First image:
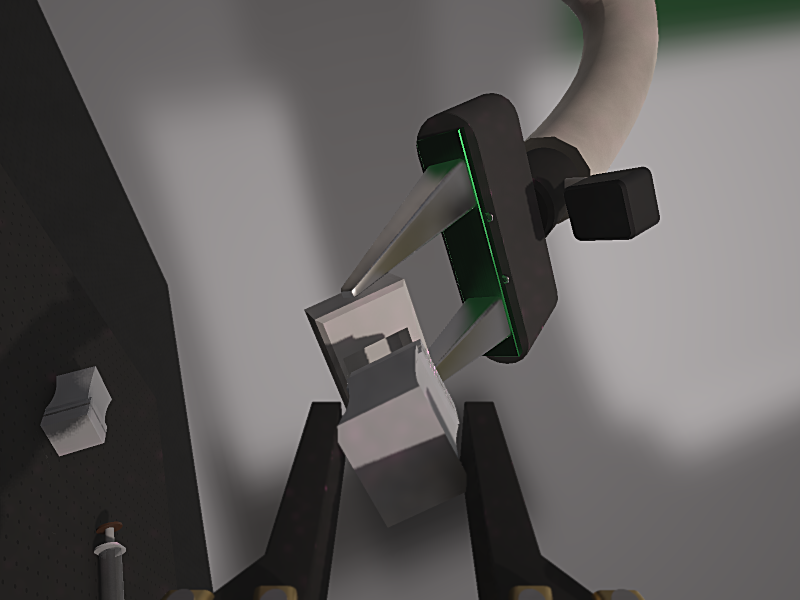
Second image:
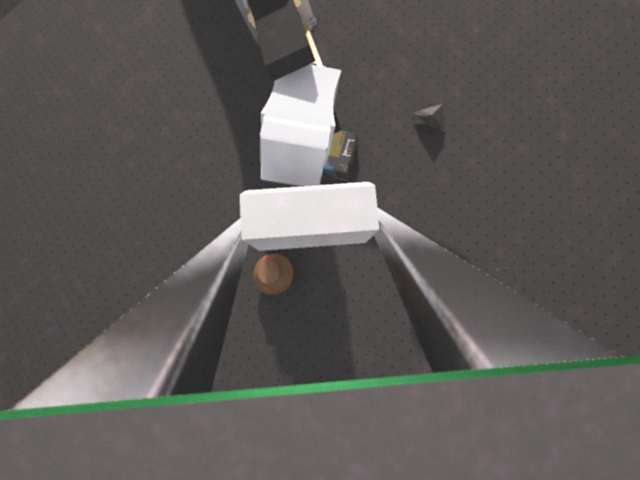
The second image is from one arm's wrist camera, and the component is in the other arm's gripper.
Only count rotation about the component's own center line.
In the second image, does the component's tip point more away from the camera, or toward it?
Toward
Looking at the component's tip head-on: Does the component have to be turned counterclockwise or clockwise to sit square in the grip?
Counterclockwise
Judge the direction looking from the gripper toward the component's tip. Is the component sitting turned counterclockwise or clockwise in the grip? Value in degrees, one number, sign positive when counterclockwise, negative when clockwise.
27
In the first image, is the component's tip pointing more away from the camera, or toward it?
Away
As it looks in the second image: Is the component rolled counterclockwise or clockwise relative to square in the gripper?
Clockwise
